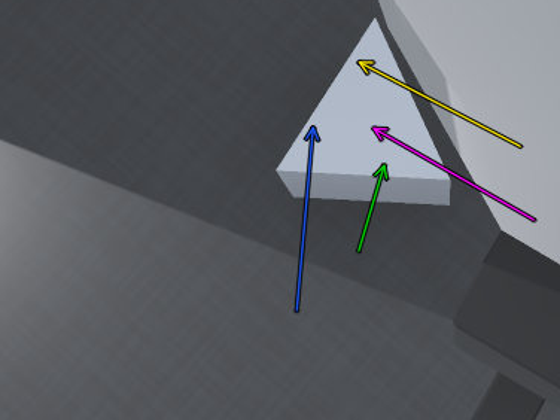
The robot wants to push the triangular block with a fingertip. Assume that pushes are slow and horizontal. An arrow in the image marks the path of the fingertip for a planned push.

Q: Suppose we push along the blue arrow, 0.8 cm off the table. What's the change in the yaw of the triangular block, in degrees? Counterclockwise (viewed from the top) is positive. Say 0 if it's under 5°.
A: -54
